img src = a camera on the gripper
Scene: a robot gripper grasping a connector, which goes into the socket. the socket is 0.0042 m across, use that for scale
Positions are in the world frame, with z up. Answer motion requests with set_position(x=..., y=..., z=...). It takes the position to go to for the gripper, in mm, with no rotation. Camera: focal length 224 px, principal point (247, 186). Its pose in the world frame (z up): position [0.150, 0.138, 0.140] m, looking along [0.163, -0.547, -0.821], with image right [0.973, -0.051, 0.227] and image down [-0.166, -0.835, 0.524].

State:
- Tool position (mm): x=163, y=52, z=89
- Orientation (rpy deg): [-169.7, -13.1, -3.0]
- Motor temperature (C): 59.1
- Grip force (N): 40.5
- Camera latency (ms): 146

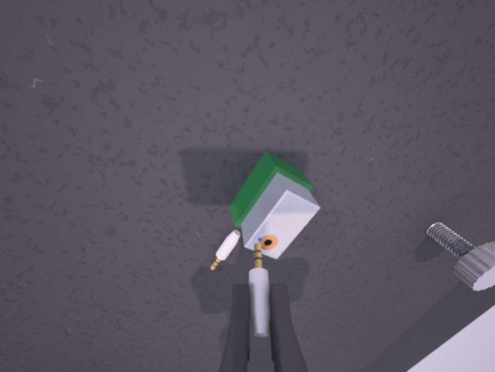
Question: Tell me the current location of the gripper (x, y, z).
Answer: x=163, y=52, z=89

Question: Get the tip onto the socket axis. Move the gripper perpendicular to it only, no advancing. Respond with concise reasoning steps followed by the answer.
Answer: Now at x=163, y=52, z=89
Move by x=6, y=-3, z=1
x: 163 + 6 = 169
y: 52 - 3 = 49
z: 89 + 1 = 90
=> set_position(x=169, y=49, z=90)

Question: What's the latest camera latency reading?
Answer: 146 ms

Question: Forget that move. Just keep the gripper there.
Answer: set_position(x=163, y=52, z=89)
